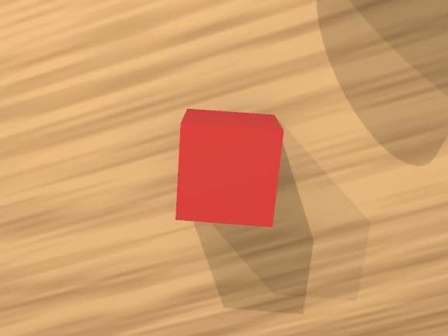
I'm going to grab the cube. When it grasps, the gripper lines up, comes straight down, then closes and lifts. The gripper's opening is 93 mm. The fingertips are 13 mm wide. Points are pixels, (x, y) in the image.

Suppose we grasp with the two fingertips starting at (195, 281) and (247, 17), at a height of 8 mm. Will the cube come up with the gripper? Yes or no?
Yes
